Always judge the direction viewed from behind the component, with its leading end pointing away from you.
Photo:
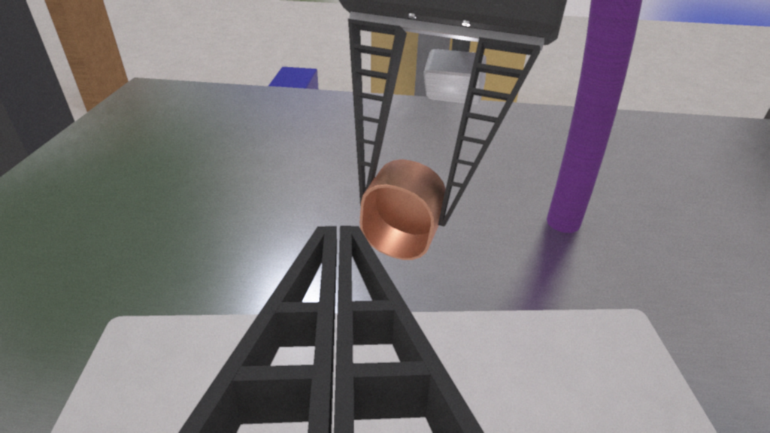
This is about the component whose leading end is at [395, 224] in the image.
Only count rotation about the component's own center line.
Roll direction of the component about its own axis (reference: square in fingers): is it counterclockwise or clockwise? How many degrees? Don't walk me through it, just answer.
5° counterclockwise
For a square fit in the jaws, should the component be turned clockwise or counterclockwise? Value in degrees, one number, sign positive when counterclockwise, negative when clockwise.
-5
